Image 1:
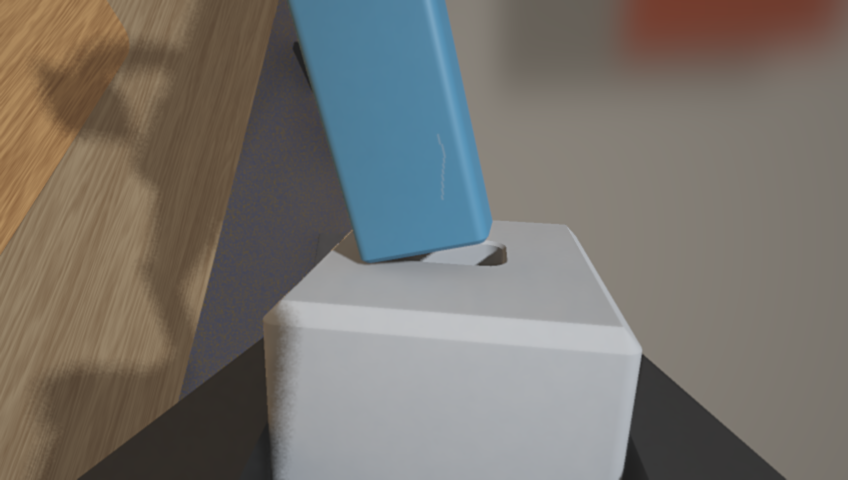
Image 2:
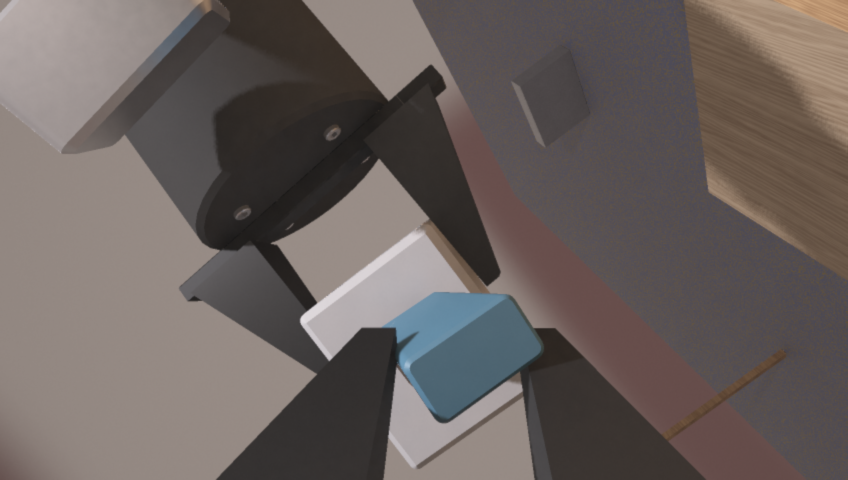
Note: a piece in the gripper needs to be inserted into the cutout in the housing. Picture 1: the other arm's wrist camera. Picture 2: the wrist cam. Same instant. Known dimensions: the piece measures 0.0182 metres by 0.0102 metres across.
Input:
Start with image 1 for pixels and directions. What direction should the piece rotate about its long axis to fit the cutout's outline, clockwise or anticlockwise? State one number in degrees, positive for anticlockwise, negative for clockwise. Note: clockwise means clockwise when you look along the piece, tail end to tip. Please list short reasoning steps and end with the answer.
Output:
Across its tip, its midline runs from (373, 253) to (487, 233)
Matched to the cutout, that would run from (372, 255) to (487, 232)
So it's rolled about 4° clockwise
So: +4
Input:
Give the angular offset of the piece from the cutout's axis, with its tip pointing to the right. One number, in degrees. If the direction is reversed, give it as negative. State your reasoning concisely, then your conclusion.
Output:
Tip at (428, 243)
30 mm back along its center line: (374, 25)
If it were straight, that would be at (437, 17)
The difference has a component of 62.8 px to the left
At about 7.81 px/mm, that's 62.8 / 7.81 = 8.0 mm
Its tail end leans asin(8.0 / 30) = 15° that way, so its tip points to the right
So: +15
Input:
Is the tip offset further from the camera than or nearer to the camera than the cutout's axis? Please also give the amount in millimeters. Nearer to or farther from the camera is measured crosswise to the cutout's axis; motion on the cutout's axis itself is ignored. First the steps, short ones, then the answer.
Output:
Image 1: tip at (428, 243), cutout at (436, 249)
Image 2: tip at (418, 326), cutout at (435, 348)
Let g be the gap along the axis, d the offset away from image 1's camera, and s the offset to the right in image 1
s ≈ -1.2 mm
In image 1 it looks 0.7 mm out along the axis: 0.96 g + 0.29 d = 0.7
In image 2 it looks -4.8 mm across the axis (right is positive): 0.77 d - 0.64 s = -4.8
Solving: g = 2.9 mm, d = -7.2 mm
So: 7.2 mm nearer
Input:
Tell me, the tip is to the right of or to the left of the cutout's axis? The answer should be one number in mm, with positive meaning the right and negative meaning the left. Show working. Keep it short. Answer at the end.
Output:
Tip at (428, 243), cutout at (436, 249)
Gap along the axis ≈ 2.9 mm
Pushed straight in, it lands at (428, 263)
Its miss has a component of 7.9 px to the left
Scale that way ≈ 6.63 px/mm
Offset = 7.9 / 6.63 = 1.2 mm
So: -1.2
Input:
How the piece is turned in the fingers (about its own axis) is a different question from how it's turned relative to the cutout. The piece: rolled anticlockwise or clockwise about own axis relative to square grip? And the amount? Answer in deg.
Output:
33° anticlockwise
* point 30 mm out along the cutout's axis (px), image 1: (444, 46)
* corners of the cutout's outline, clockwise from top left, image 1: (379, 234), (502, 242), (504, 266), (362, 256)
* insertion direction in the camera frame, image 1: [-0.03, 0.96, 0.27]
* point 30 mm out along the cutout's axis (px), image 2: (429, 392)
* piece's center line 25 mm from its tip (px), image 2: (434, 335)
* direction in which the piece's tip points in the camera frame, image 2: [-0.14, 0.09, 0.99]
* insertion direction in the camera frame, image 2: [0.06, -0.09, 0.99]
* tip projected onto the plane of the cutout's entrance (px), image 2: (419, 324)
